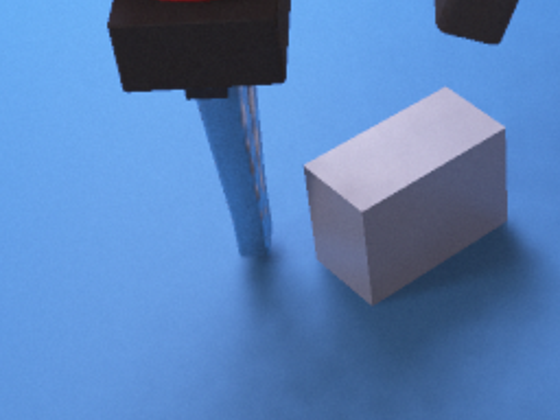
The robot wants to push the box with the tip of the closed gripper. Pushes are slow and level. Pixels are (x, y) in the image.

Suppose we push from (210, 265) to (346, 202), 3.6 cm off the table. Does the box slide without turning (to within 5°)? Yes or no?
Yes
